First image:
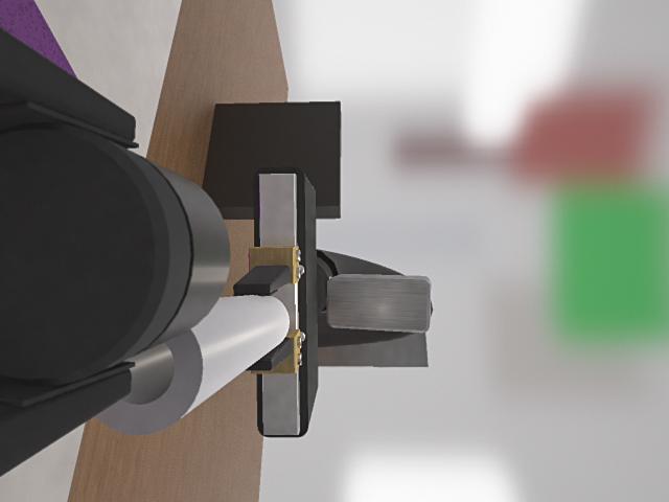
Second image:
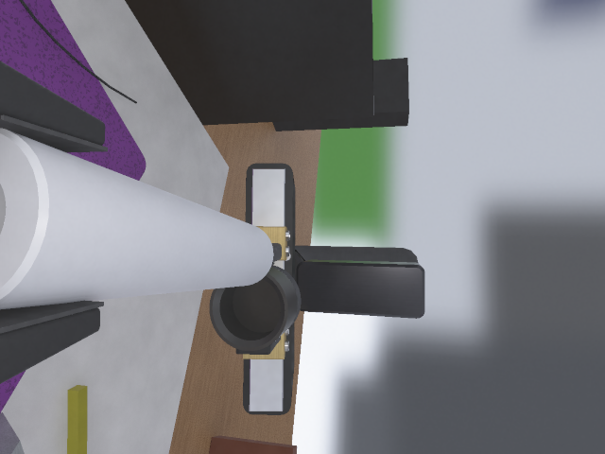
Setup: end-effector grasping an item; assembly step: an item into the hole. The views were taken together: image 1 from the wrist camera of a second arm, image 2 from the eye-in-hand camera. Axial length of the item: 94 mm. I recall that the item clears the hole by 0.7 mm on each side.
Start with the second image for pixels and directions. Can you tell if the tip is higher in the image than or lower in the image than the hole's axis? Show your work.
Tip at [243, 254], hole at [247, 309]
Gap along the axis ≈ 1.9 mm
Pushed straight in, it lands at [245, 254]
Its miss has a component of 53.1 px toward the top of the picture
Scale that way ≈ 2.76 px/mm
Offset = 53.1 / 2.76 = 19.2 mm
So: Higher

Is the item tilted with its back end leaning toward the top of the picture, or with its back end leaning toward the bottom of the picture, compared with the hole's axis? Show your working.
Tip at [243, 254]
50 mm back along its center line: [169, 244]
If it were straight, that would be at [167, 259]
The difference has a component of 14.5 px toward the top of the picture
At about 4.3 px/mm, that's 14.5 / 4.3 = 3.4 mm
Its back end leans asin(3.4 / 50) = 4° that way, so its tip points toward the bottom of the picture
So: Up

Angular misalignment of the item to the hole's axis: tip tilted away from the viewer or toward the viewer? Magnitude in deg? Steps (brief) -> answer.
Tip at [243, 254]
50 mm back along its center line: [169, 244]
If it were straight, that would be at [167, 259]
The difference has a component of 4.9 px toward the viewer
At about 3.99 px/mm, that's 4.9 / 3.99 = 1.2 mm
Its back end leans asin(1.2 / 50) = 1° that way, so its tip points away from the viewer
So: 1° away
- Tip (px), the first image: [140, 368]
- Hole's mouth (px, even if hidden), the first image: [142, 254]
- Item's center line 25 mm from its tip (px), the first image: [195, 347]
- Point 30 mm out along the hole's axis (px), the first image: [205, 255]
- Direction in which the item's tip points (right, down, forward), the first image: [-0.05, -0.09, -1.00]
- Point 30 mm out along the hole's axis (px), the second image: [211, 326]
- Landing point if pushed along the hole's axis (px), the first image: [134, 371]
